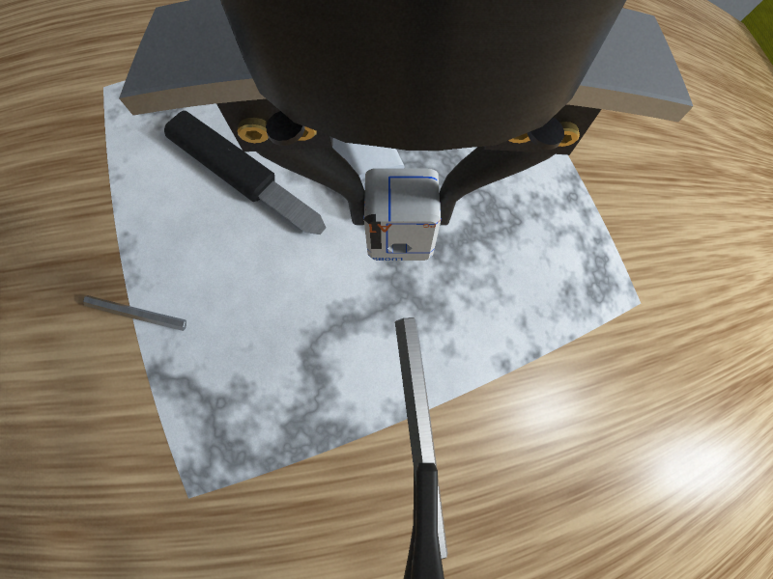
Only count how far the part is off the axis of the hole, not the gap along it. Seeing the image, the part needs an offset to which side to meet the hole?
The left
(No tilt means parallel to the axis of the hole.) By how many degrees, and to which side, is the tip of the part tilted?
7.1° to the left
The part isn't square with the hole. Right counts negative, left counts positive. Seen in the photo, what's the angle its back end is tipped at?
-7.1°
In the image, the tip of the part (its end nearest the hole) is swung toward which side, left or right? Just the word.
left
